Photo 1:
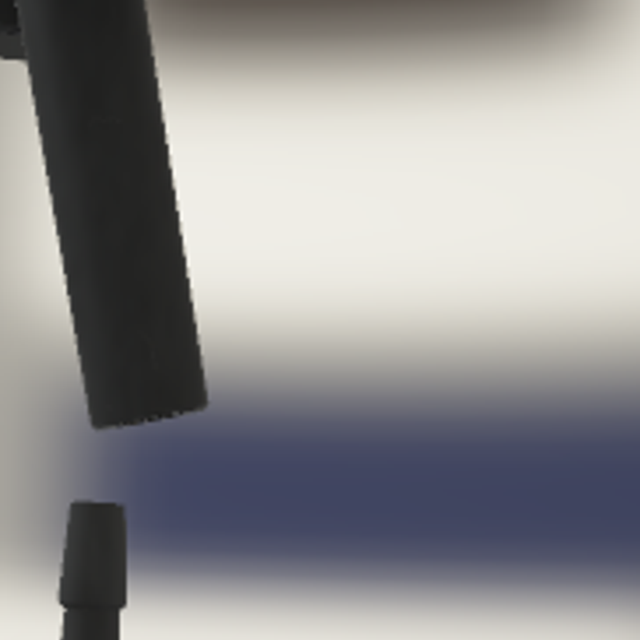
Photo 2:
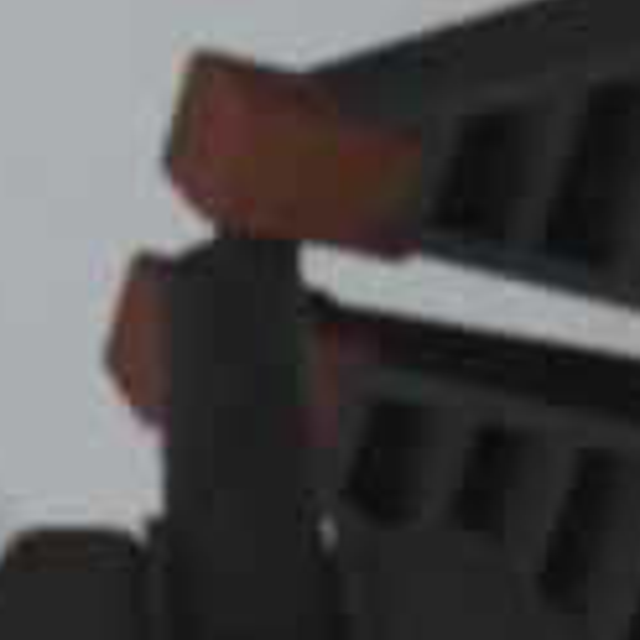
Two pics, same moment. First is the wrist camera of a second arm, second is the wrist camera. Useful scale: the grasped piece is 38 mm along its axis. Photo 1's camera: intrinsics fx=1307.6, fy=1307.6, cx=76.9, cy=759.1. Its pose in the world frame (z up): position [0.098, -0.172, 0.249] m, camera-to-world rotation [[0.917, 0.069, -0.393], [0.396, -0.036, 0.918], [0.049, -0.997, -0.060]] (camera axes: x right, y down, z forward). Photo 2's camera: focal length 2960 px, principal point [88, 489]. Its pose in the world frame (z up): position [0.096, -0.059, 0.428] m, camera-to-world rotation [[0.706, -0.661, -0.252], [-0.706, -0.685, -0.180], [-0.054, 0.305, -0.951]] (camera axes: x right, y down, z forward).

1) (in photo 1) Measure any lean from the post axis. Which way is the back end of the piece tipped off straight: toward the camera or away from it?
The back end is tipped toward the camera.

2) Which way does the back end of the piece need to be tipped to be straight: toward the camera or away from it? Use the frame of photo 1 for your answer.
The back end needs to be tipped away from the camera.
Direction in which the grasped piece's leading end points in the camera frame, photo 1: [0.18, 0.96, 0.20]
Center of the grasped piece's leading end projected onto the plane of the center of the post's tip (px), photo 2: [222, 269]
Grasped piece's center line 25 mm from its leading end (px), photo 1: [84, 23]
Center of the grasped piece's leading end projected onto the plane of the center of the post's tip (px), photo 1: [144, 513]
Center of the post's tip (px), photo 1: [97, 504]
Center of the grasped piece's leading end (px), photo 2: [226, 297]

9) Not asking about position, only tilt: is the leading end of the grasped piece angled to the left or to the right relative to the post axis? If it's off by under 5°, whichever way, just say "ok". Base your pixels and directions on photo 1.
Right

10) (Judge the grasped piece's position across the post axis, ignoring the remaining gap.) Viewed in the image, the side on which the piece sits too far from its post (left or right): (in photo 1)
Right

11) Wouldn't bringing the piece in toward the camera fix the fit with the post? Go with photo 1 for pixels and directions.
Yes

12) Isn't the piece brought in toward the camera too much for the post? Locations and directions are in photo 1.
No
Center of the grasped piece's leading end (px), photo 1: [150, 420]
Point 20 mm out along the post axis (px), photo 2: [310, 459]
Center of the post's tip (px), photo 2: [285, 353]
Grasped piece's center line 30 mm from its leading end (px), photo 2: [249, 608]
